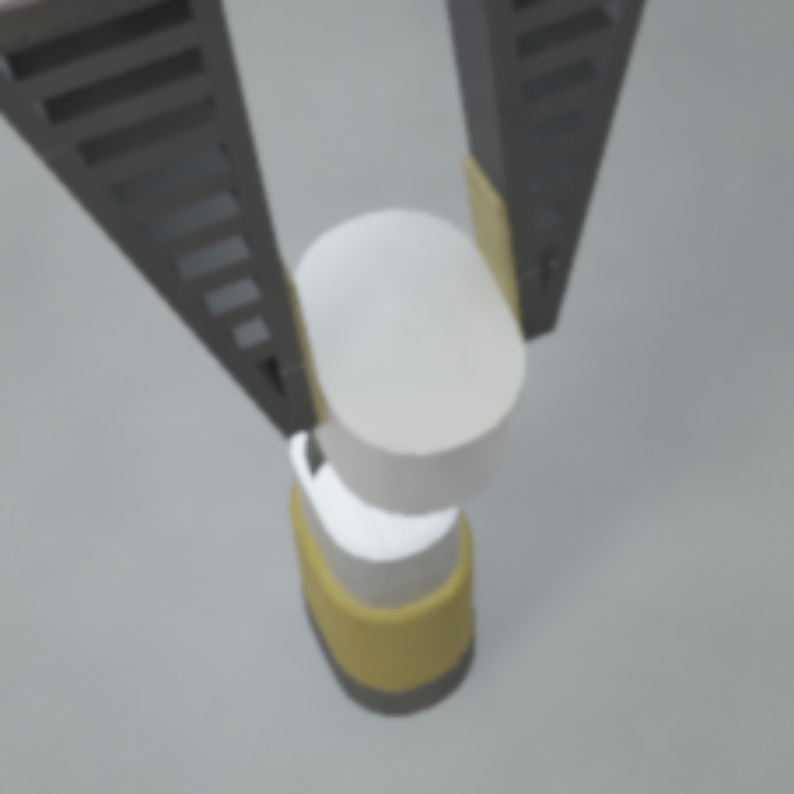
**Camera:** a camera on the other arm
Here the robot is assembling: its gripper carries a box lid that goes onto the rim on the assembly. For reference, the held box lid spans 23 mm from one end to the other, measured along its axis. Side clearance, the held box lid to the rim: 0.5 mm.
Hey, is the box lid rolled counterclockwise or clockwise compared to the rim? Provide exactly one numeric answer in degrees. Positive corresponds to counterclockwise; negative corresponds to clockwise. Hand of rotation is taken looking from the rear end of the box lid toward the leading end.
-2.4
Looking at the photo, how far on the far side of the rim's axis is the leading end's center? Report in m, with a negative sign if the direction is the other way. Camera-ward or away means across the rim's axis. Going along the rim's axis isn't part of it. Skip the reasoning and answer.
0.0017
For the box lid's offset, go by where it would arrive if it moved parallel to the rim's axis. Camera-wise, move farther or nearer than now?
Nearer
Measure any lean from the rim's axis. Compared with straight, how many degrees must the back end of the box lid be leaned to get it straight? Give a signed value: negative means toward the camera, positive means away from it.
+6.0°
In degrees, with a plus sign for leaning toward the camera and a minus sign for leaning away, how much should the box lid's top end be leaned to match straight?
-6.0°
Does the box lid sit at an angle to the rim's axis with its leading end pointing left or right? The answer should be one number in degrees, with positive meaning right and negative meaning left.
-2.4
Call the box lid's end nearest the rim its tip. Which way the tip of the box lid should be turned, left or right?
It should be turned to the right.
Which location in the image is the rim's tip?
(375, 469)
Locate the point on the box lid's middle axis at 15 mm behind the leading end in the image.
(406, 353)
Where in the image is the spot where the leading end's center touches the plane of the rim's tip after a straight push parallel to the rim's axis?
(407, 455)
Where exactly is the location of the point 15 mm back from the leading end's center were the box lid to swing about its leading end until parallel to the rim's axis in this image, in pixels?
(400, 342)
